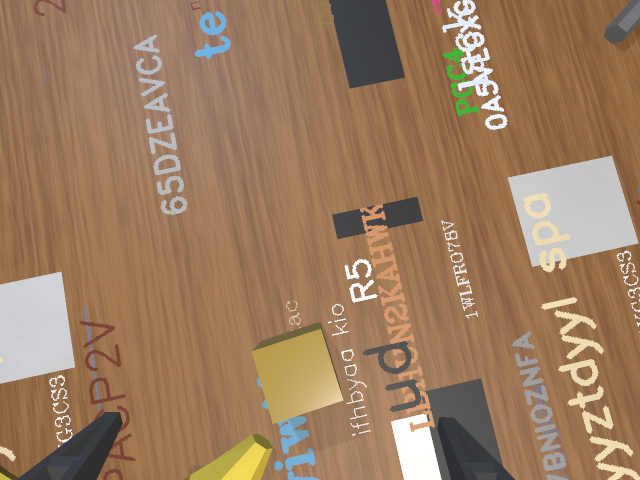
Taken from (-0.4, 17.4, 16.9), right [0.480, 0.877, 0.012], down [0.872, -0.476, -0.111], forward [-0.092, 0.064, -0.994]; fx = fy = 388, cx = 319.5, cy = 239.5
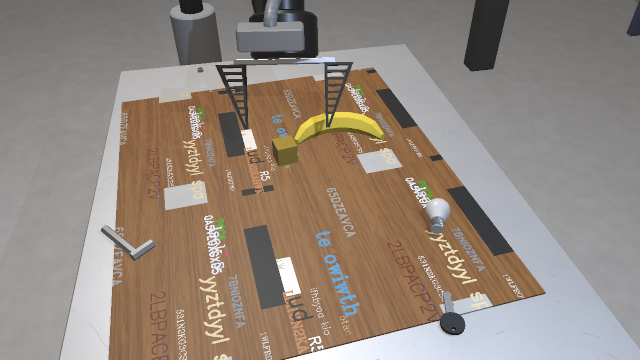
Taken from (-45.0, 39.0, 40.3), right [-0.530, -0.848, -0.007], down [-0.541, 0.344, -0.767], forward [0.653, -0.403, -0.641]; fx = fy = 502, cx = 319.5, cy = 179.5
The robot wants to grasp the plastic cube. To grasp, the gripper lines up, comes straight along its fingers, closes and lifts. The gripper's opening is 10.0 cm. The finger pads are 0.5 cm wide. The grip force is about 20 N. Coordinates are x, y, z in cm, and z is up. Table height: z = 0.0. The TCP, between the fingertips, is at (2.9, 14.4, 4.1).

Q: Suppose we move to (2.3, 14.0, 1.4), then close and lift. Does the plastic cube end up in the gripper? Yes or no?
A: Yes

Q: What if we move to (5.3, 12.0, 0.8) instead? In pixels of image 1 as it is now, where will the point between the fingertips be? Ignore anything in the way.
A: (263, 477)

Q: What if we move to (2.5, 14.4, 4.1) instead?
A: (274, 408)

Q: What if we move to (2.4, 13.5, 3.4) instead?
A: (253, 412)

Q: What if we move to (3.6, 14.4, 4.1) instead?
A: (291, 441)

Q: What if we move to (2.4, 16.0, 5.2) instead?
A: (320, 388)

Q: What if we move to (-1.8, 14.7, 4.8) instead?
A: (217, 284)
